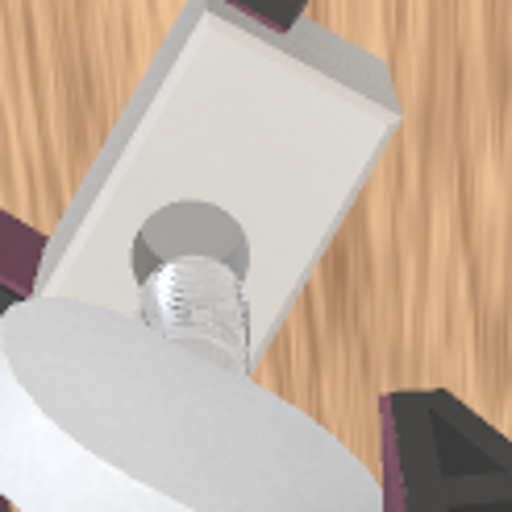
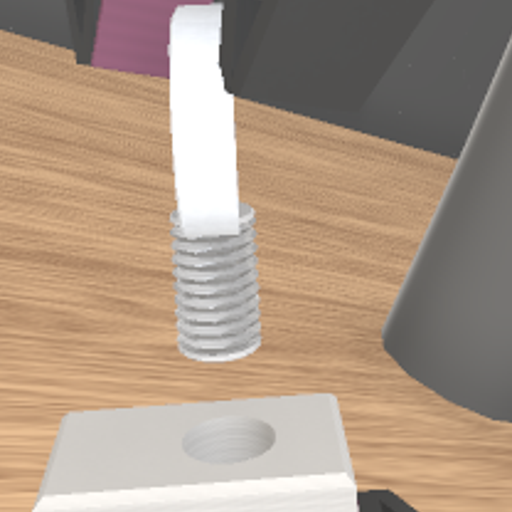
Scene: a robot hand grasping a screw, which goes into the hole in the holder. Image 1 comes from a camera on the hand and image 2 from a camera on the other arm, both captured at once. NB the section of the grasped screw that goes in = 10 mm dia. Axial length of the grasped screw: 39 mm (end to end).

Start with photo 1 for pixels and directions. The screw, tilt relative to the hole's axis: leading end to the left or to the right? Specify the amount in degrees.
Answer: 0°
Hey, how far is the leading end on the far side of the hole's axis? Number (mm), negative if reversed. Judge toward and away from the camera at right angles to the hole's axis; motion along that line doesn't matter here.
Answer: -0.1
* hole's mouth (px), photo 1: (190, 257)
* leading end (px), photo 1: (193, 306)
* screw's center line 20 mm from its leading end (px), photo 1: (186, 415)
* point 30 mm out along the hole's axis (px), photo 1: (181, 405)
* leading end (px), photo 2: (219, 345)
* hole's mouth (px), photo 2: (228, 439)
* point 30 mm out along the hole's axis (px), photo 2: (211, 190)
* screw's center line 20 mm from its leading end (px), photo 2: (210, 177)
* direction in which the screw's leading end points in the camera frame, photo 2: [0.05, 0.99, 0.16]
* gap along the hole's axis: 11.4 mm
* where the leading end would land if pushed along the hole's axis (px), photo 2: (226, 437)
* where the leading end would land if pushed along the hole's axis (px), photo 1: (196, 256)
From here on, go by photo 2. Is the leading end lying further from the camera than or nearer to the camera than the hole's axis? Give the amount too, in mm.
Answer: 0.4 mm further
